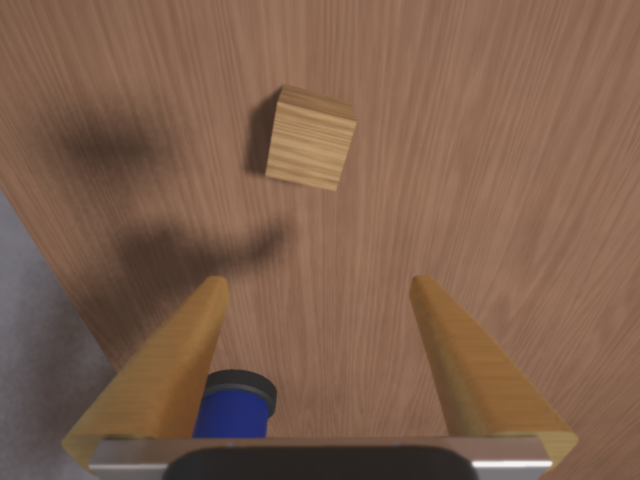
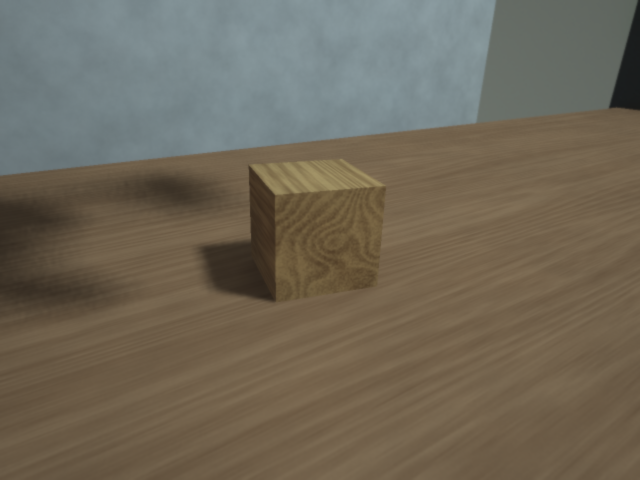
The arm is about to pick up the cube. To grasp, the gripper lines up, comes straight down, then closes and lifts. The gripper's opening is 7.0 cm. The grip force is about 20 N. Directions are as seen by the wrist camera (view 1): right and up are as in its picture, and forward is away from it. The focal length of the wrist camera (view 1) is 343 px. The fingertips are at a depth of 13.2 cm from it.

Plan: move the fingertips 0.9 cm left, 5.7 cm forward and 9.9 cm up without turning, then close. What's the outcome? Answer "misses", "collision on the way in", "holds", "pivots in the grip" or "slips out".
slips out

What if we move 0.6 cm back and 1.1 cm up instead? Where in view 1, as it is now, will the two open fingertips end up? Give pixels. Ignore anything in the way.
(224, 260) and (414, 259)

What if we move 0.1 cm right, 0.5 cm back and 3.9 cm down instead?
(226, 394) and (415, 392)

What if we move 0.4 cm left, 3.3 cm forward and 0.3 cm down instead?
(237, 284) and (383, 283)

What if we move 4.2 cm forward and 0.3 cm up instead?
(250, 270) and (388, 270)

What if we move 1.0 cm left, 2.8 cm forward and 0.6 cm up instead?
(222, 266) and (372, 265)

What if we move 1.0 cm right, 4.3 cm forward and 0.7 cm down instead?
(269, 289) and (407, 288)

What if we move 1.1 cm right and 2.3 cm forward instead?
(266, 280) and (422, 279)
